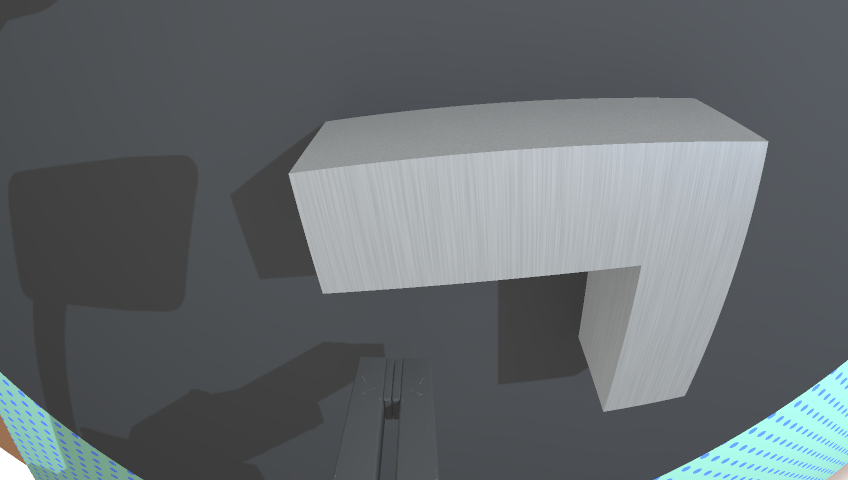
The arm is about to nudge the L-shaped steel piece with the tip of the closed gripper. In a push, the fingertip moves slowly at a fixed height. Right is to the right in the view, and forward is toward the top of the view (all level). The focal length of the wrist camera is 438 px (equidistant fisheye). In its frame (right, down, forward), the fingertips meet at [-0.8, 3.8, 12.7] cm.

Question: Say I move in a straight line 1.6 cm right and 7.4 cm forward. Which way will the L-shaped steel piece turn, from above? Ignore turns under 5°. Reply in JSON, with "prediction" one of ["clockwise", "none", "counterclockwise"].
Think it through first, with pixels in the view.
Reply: The push goes from [395, 368] to [459, 123].
In the view, it goes mostly up.
The center of mass is at [585, 231]. Projected to the push's height, it's at [587, 236].
The push's line passes left of the center of mass.
Pushing up, left of the center of mass, turns it clockwise.
Answer: {"prediction": "clockwise"}
